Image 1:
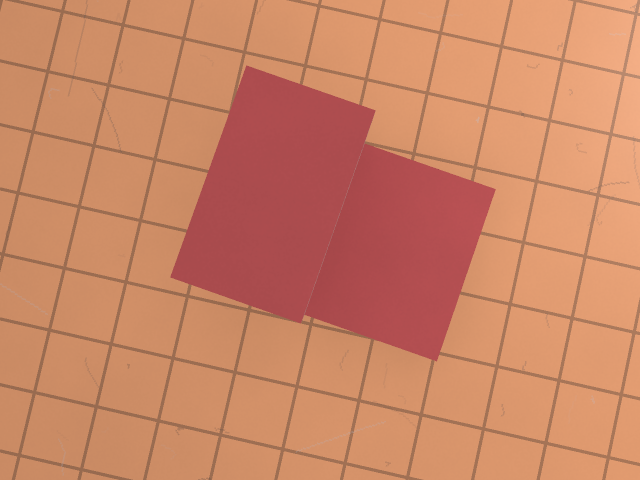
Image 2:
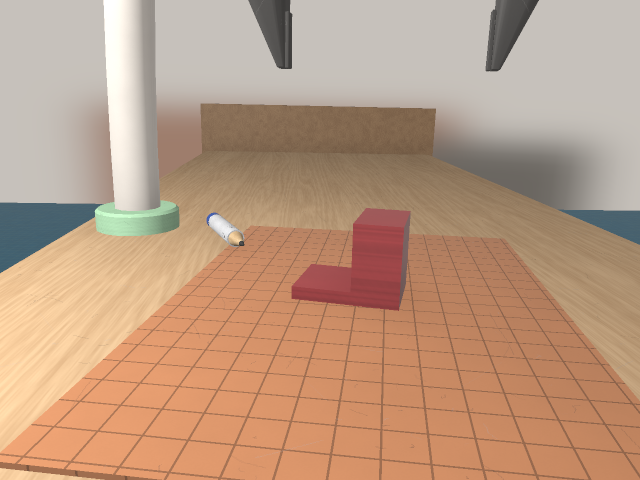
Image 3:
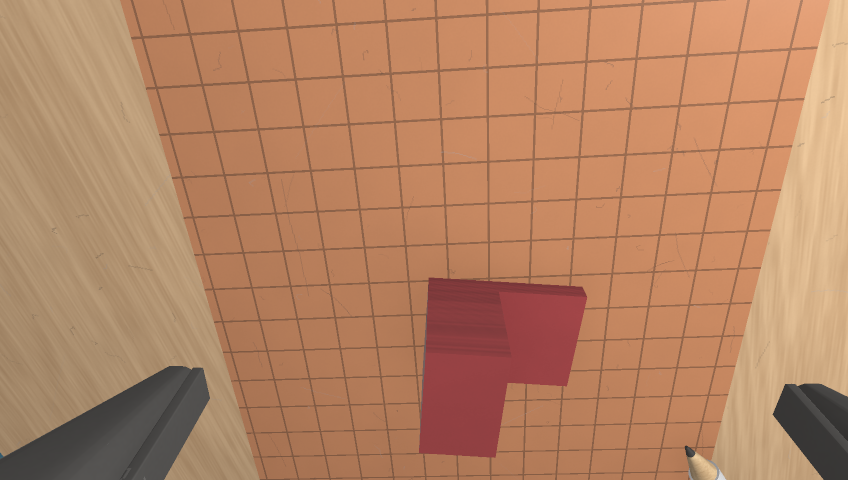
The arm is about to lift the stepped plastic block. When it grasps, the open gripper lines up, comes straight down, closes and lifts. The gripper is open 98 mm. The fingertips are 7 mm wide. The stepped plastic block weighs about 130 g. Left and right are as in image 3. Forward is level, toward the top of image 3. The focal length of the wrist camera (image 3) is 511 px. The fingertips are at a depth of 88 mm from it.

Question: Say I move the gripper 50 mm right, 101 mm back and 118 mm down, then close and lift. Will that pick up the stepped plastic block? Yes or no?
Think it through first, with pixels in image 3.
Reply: Open fingertips: (456, 378) and (669, 384)
Their height above the table: 39 mm
Way in: a finger hits the stepped plastic block at (457, 417).
Answer: No
